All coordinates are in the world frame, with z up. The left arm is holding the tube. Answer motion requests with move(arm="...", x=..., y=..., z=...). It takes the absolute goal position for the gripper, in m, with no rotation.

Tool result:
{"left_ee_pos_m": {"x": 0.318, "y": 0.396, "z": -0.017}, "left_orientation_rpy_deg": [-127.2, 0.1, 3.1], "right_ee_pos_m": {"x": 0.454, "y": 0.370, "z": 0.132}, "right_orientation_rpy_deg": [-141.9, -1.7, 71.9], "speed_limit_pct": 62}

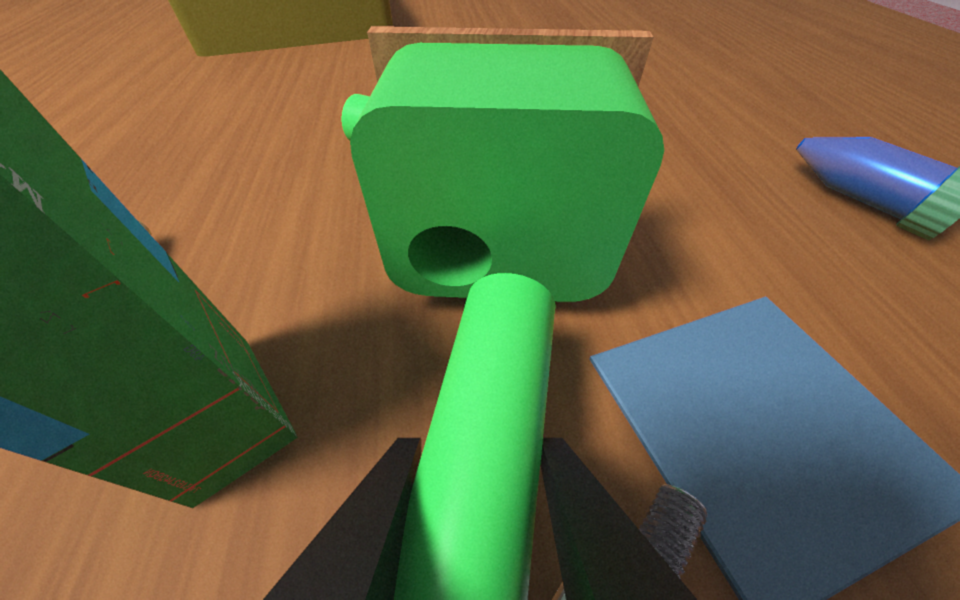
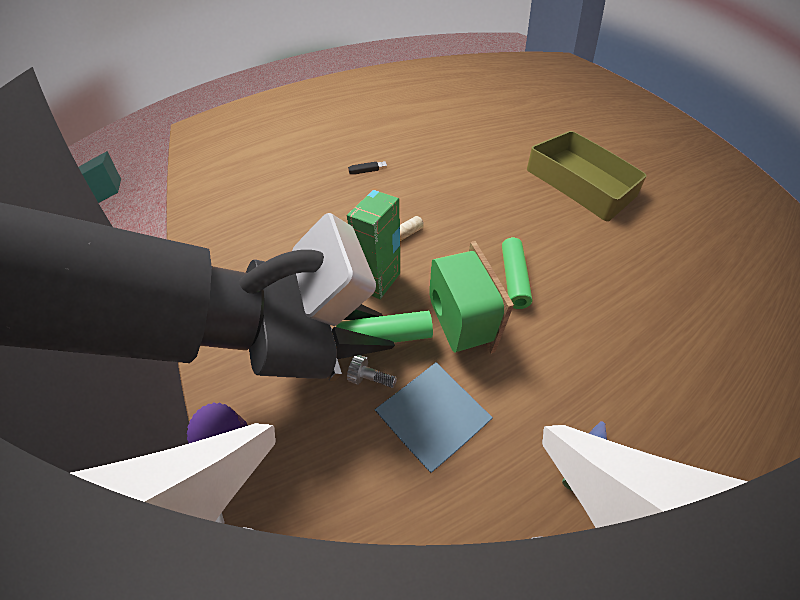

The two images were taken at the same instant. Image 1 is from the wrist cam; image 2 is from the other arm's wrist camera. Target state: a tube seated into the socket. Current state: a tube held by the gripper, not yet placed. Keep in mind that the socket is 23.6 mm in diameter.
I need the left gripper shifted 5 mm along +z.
move(arm="left", x=0.318, y=0.396, z=-0.012)
